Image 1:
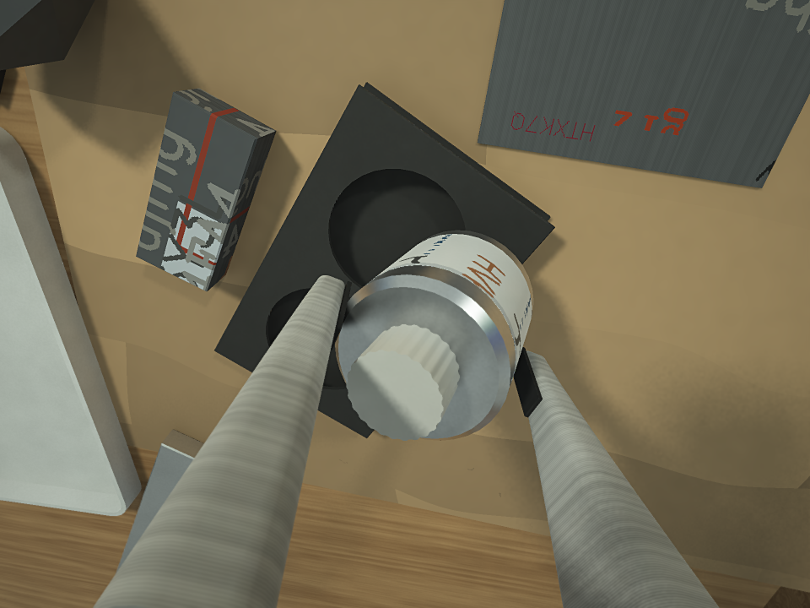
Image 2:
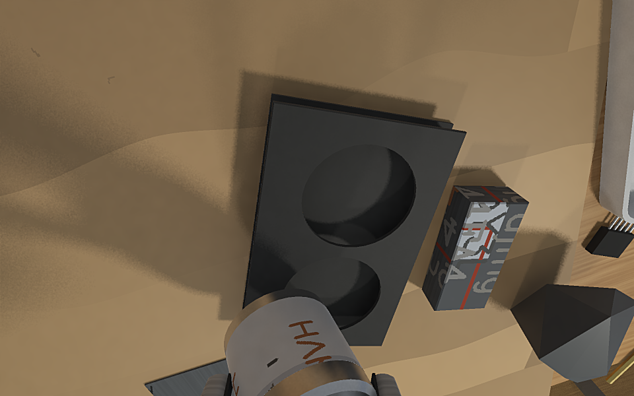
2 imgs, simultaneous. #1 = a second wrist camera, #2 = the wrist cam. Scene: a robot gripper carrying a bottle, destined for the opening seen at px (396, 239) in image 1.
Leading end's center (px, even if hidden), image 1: (463, 296)
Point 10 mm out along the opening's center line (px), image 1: (391, 251)
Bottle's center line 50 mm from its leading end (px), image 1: (403, 382)
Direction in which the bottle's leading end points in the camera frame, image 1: [0.35, -0.37, 0.86]
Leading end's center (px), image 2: (276, 327)
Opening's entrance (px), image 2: (332, 297)
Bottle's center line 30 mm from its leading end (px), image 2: (303, 395)
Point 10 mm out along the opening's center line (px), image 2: (336, 314)
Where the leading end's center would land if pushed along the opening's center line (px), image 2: (274, 300)
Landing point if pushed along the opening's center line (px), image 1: (464, 275)
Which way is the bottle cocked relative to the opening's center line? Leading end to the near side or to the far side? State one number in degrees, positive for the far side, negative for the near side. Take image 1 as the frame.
+3
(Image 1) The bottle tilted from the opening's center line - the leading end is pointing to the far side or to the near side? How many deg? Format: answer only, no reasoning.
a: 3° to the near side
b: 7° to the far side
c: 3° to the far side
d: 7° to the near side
c
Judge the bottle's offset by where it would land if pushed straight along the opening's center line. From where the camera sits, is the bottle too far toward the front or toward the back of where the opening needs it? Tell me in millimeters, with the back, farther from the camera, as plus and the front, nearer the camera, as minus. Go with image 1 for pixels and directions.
+7 mm
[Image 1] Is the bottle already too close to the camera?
No
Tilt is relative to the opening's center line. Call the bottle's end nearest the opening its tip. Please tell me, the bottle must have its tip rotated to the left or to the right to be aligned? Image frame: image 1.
To the left.
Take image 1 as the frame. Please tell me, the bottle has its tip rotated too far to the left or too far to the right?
Too far to the right.
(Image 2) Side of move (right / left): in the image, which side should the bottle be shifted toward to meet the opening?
Right
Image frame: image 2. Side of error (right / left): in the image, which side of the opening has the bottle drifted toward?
Left
